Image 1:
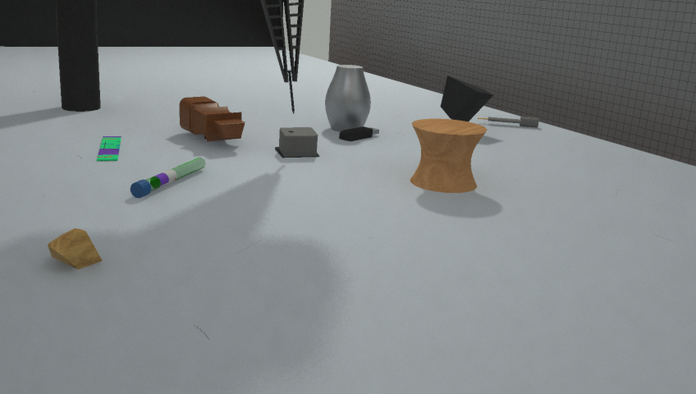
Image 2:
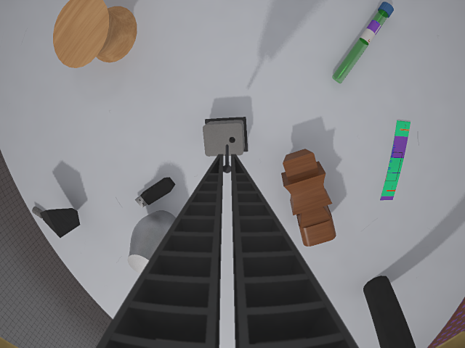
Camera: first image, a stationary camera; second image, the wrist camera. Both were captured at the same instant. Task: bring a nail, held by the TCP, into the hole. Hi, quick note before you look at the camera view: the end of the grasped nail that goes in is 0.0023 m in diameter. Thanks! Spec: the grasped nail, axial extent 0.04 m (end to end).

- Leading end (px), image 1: (293, 114)
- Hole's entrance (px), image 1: (290, 131)
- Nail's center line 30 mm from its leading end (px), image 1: (290, 81)
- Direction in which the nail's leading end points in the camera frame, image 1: [0.08, 0.95, 0.29]
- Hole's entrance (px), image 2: (232, 139)
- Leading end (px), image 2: (227, 144)
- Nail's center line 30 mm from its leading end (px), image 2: (227, 162)
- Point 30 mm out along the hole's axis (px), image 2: (226, 149)
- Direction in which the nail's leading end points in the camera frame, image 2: [-0.01, -0.45, 0.89]
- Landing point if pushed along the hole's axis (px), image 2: (230, 139)
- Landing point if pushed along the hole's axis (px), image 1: (292, 131)

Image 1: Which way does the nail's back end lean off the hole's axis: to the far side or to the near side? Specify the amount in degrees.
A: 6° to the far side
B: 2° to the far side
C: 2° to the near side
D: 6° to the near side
A

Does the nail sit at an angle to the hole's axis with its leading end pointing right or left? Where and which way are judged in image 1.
Right

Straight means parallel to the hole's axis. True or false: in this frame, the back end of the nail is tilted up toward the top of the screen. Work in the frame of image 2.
False

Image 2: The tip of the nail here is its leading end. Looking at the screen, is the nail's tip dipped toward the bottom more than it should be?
No
